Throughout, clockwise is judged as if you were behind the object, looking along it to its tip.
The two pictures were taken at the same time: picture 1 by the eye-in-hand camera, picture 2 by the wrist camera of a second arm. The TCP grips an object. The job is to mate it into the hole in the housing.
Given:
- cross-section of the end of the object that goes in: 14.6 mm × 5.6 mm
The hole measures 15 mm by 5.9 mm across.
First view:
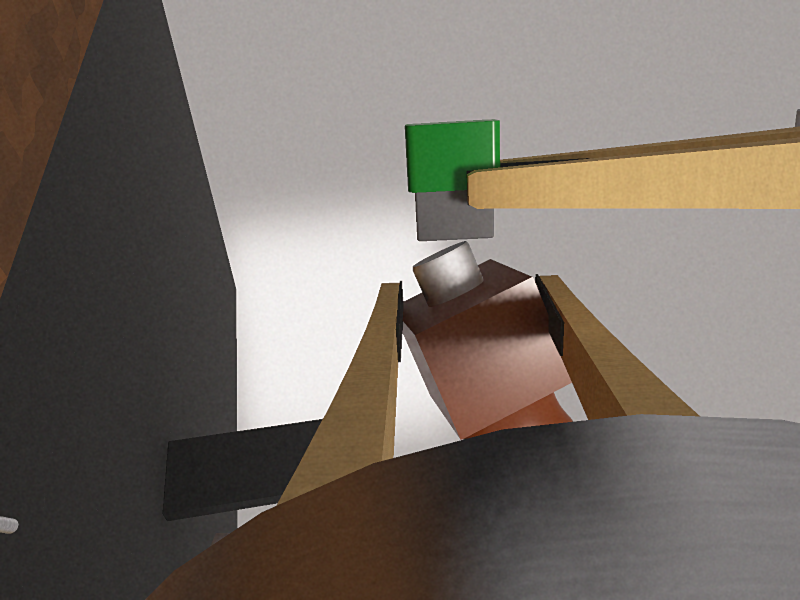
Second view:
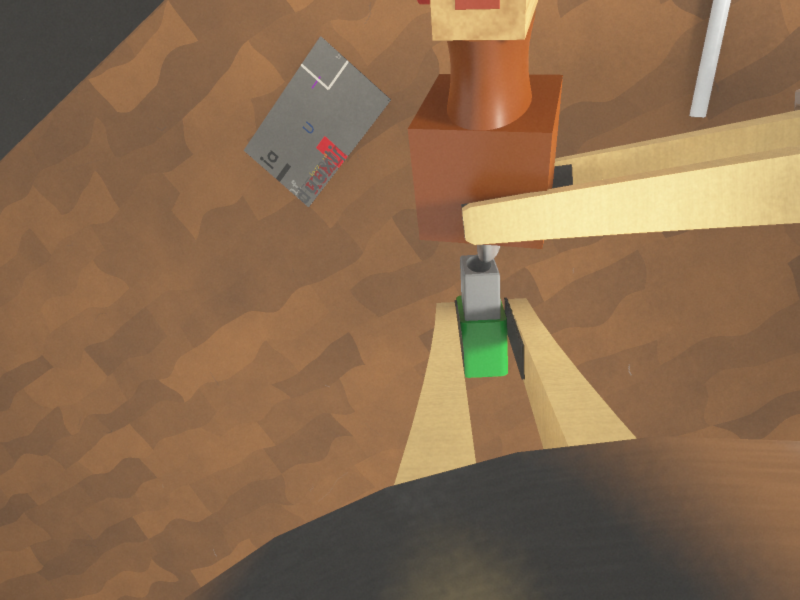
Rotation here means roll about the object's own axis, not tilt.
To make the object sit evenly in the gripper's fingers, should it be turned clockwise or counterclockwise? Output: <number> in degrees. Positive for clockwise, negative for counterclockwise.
-14
